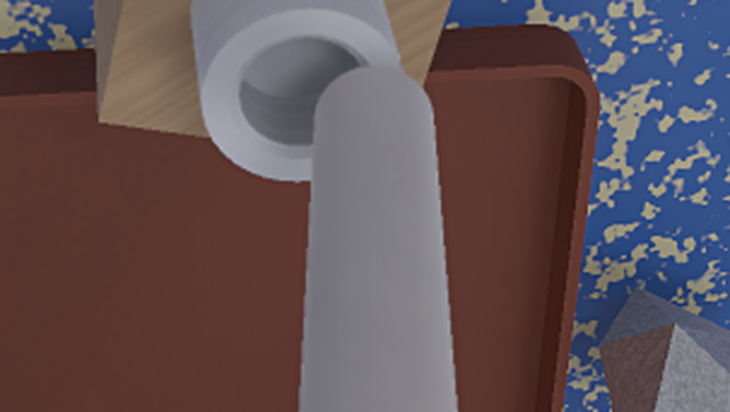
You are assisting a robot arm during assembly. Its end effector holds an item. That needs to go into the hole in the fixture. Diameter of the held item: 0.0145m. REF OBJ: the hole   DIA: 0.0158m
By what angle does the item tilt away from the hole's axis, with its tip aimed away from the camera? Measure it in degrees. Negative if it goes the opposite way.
+10

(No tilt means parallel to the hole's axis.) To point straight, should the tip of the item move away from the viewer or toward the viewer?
toward

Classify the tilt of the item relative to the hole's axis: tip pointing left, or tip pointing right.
Right

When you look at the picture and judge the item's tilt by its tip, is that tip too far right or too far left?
The tip is too far right.

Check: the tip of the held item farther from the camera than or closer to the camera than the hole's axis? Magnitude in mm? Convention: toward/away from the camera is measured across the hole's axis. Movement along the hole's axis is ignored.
3.4 mm farther

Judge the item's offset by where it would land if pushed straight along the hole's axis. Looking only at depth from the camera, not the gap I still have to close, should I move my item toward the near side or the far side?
Toward the near side.
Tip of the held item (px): (374, 120)
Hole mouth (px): (304, 98)
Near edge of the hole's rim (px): (291, 44)
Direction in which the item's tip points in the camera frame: [-0.01, -0.51, 0.86]
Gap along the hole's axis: 3.1 mm
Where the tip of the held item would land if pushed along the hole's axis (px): (370, 106)
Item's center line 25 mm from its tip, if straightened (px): (406, 247)
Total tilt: 11°
